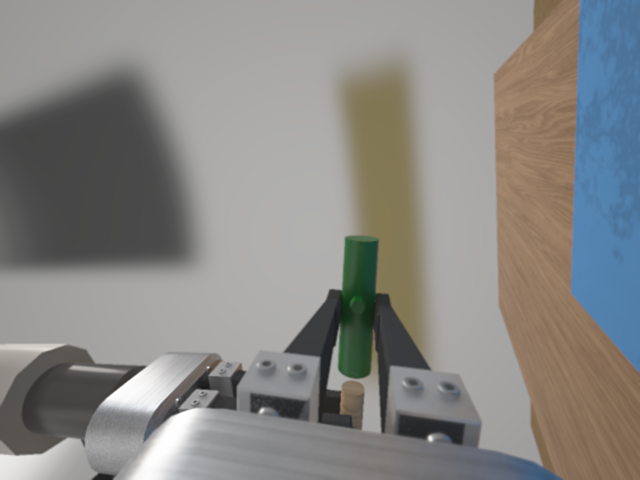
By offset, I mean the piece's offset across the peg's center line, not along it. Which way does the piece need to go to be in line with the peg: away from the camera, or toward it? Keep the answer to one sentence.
It needs to go away from the camera.
